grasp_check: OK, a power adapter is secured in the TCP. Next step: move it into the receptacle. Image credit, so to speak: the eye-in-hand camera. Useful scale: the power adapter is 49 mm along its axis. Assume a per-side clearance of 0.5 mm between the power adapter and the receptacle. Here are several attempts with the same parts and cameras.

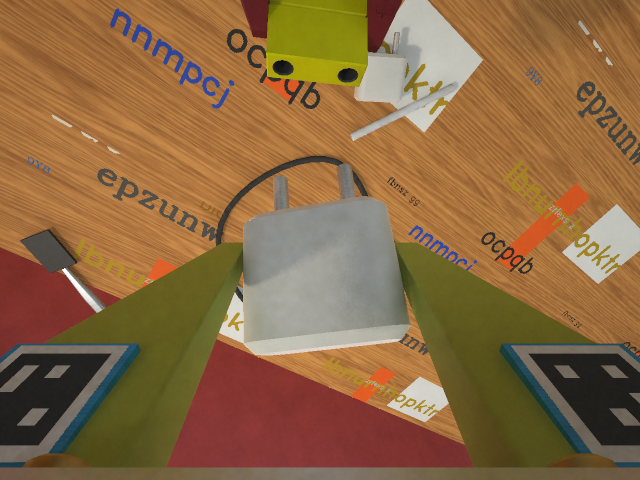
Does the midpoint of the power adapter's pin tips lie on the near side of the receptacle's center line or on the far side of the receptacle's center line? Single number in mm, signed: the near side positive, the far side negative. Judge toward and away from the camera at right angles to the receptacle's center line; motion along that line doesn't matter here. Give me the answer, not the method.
-6
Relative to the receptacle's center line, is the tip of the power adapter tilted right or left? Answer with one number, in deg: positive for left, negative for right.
6
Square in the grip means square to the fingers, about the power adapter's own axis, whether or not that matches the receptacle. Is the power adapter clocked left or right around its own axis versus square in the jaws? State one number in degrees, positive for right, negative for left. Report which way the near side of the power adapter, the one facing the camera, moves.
-10
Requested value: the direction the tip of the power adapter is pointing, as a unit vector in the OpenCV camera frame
[-0.10, -0.92, 0.37]

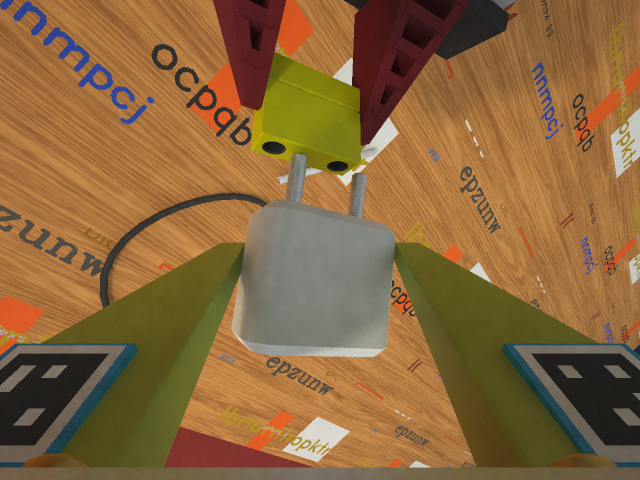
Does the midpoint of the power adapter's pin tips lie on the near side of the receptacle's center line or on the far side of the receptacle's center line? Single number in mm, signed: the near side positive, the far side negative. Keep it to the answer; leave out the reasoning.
-2
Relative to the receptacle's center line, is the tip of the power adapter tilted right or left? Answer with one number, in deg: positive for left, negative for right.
-6
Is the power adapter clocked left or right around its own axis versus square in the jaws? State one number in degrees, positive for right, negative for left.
27
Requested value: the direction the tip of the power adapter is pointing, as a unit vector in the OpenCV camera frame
[0.12, -0.98, 0.16]

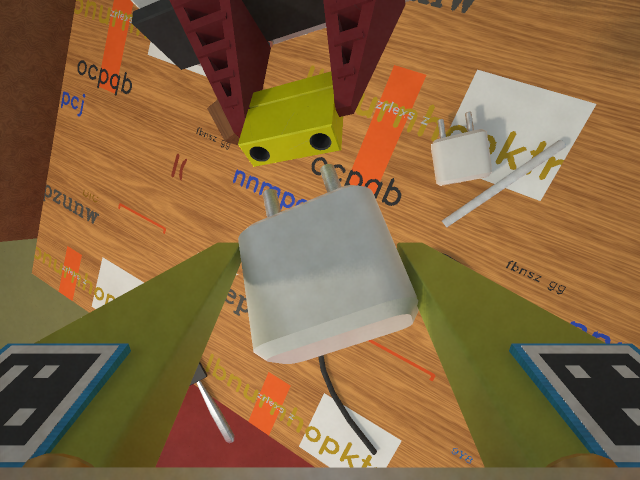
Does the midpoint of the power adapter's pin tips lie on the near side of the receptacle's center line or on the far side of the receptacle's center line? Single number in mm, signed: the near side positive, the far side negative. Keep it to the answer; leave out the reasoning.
-7
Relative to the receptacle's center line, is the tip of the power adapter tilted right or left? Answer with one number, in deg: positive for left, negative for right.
18
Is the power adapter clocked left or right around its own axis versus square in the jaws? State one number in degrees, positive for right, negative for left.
-18
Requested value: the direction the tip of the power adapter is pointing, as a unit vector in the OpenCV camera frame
[-0.24, -0.84, 0.48]

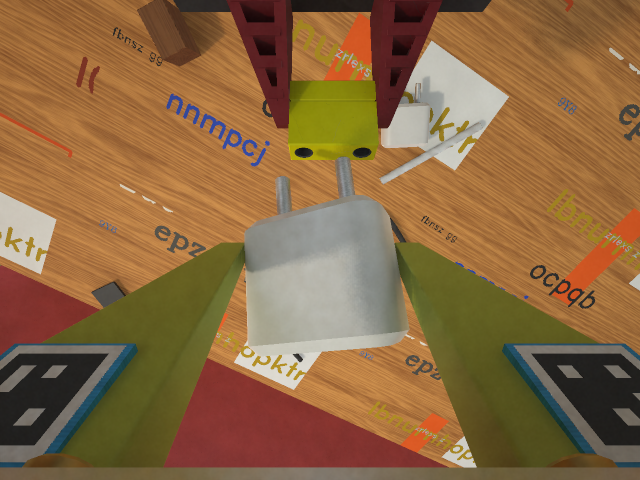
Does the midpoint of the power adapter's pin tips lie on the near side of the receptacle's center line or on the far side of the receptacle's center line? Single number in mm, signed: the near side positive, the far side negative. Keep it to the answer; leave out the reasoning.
10
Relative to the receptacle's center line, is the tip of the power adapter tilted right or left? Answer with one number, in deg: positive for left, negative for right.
6
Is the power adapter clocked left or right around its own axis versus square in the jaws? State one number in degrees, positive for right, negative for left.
-24
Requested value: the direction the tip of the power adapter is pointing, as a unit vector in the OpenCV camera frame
[-0.10, -0.95, 0.28]

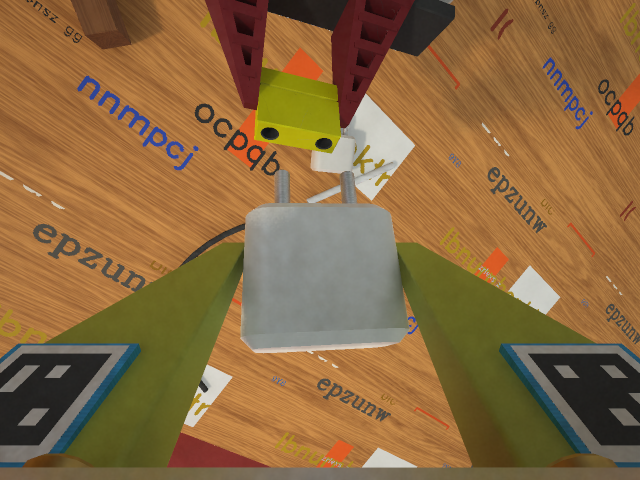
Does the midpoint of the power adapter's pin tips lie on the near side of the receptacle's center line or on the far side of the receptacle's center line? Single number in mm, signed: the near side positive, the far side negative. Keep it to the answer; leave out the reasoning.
8
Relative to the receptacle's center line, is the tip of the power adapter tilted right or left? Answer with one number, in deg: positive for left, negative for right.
1
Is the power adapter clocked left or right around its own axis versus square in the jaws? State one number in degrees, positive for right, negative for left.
6
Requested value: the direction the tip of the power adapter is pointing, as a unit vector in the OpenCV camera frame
[-0.05, -0.92, 0.39]

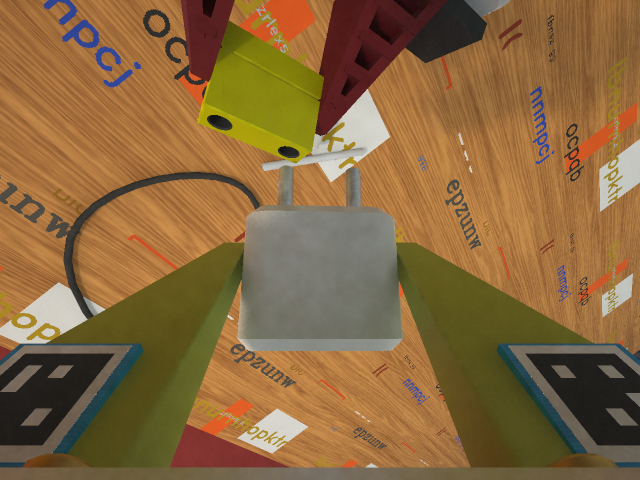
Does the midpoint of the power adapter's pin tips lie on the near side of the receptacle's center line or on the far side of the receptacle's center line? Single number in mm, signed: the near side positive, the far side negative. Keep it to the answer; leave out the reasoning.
-6
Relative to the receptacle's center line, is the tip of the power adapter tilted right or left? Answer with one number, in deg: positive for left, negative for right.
7
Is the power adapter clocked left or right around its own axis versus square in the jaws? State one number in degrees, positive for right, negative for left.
3
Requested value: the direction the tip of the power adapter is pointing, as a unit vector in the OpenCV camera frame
[0.00, -0.96, 0.29]

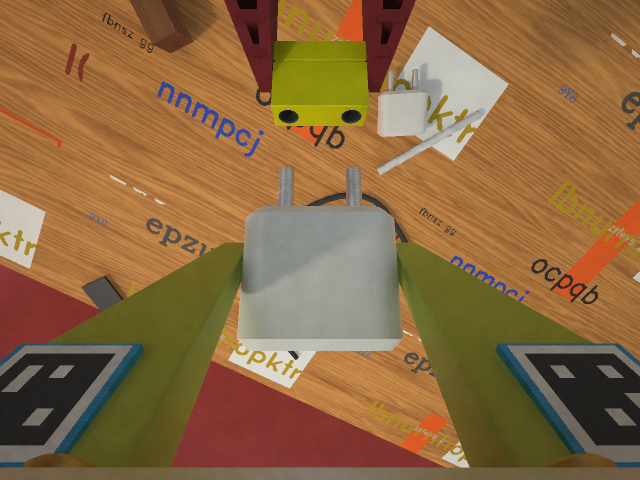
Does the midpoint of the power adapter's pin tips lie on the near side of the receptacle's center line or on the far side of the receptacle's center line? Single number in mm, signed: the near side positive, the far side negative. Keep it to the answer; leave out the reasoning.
0
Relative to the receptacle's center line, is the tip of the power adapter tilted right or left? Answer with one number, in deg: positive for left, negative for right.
0
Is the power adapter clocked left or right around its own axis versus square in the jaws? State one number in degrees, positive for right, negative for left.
0
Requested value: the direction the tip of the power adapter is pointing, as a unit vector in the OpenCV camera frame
[0.00, -0.96, 0.29]

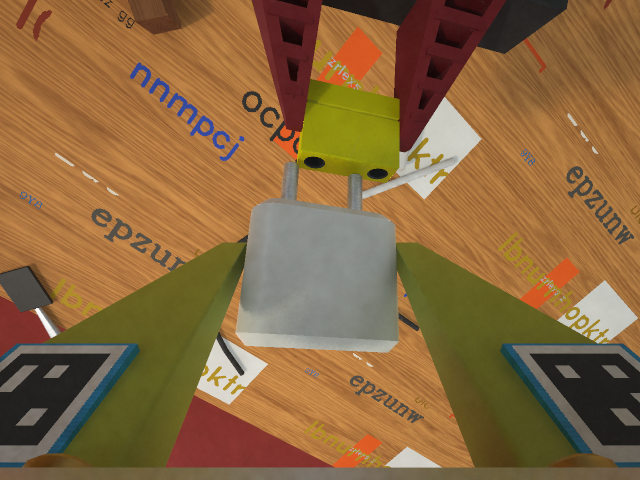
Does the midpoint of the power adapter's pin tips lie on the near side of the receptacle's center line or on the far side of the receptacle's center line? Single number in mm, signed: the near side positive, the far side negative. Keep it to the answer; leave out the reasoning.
0
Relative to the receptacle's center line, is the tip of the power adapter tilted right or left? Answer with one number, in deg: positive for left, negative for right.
2
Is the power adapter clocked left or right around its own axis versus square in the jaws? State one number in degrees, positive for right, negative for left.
14
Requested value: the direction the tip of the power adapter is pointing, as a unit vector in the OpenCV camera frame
[0.05, -0.94, 0.32]
